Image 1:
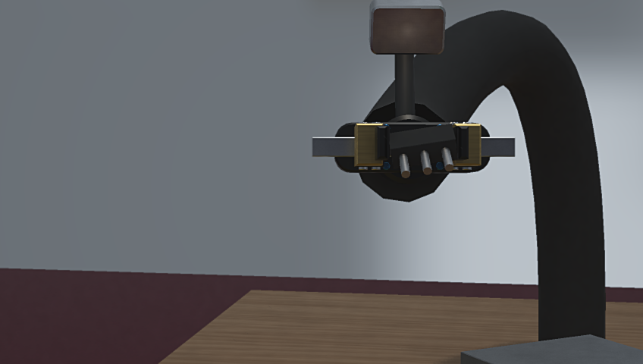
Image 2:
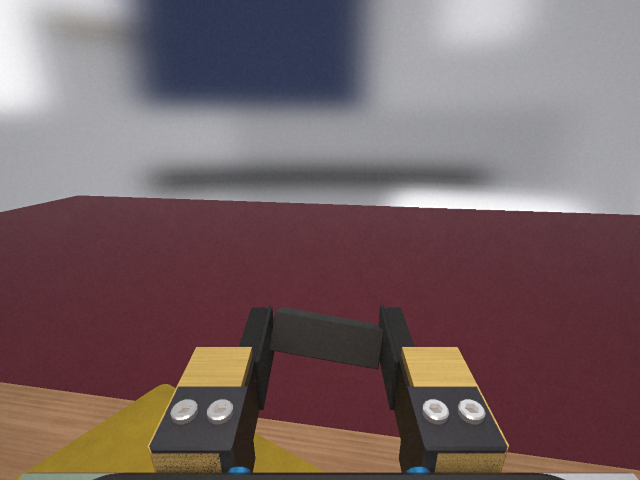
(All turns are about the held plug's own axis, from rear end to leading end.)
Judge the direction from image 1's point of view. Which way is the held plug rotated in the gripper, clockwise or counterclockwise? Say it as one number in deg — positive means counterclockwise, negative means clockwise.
9.9

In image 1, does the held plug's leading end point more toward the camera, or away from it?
toward

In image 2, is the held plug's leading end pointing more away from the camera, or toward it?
away
